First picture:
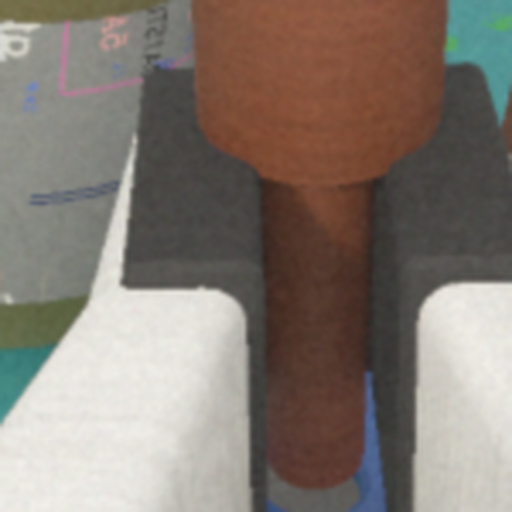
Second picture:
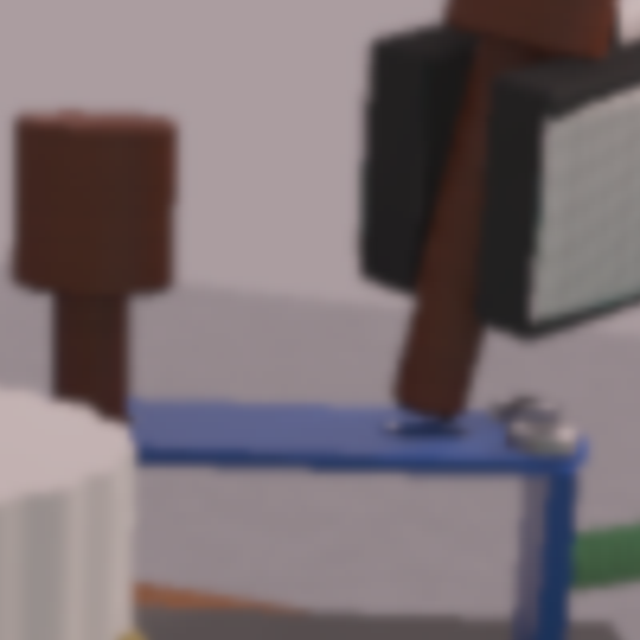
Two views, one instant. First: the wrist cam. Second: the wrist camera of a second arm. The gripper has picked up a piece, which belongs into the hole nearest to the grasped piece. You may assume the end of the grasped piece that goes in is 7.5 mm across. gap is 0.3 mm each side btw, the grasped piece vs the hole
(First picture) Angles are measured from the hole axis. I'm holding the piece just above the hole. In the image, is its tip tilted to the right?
Yes
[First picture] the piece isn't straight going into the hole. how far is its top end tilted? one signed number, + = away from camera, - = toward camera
-9°
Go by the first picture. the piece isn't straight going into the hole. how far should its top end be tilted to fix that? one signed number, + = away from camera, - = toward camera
+9°
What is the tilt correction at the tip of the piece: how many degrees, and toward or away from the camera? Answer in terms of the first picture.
9° toward the camera
